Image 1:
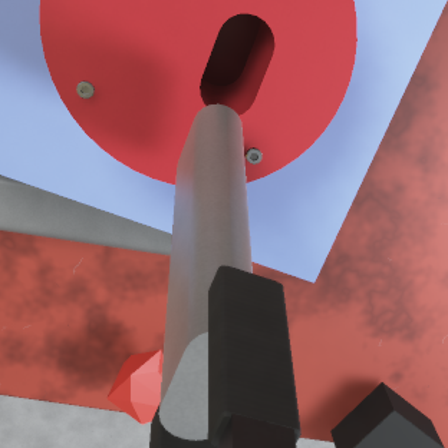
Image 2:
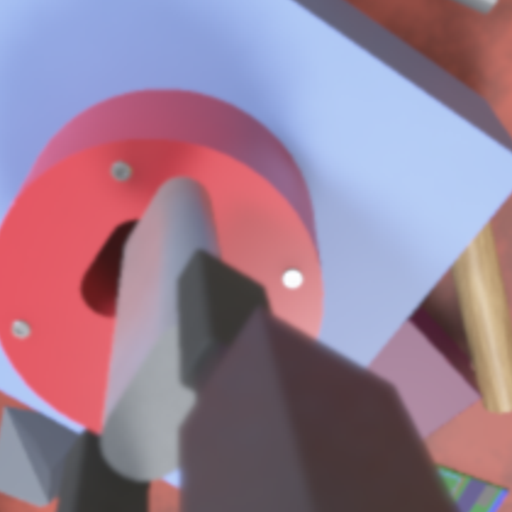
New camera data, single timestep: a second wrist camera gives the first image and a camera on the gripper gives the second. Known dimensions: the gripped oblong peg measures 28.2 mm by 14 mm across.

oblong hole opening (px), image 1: x=237, y=66
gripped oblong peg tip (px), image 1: x=209, y=149
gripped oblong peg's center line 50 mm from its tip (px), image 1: x=208, y=234
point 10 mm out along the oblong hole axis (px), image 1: x=239, y=73
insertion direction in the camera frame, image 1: [-0.19, -0.48, 0.86]
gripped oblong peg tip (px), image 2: x=168, y=229
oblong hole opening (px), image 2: x=124, y=269
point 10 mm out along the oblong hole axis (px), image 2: x=120, y=285
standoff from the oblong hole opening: 16.4 mm
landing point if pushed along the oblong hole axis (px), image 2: x=172, y=206
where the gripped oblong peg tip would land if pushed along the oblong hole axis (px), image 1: x=206, y=134
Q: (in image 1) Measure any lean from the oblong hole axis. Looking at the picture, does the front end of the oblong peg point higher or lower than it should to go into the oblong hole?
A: higher
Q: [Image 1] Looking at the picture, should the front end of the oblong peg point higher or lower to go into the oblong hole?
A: lower
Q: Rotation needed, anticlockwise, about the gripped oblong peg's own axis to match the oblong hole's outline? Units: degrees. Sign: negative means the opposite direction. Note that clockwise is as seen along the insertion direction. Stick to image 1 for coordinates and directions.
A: -1
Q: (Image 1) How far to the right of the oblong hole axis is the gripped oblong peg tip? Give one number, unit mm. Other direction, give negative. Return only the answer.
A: -10.6
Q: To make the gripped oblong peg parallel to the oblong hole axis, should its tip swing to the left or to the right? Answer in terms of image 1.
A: left
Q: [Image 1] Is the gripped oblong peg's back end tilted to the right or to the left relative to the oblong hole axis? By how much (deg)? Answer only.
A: left, 3 deg
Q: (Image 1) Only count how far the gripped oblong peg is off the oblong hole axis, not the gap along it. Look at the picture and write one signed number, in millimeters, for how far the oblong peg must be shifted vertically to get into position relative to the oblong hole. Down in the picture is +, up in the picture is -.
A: -19.7 mm
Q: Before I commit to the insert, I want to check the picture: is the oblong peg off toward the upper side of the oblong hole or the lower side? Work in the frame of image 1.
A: It's off toward the lower side in the picture.
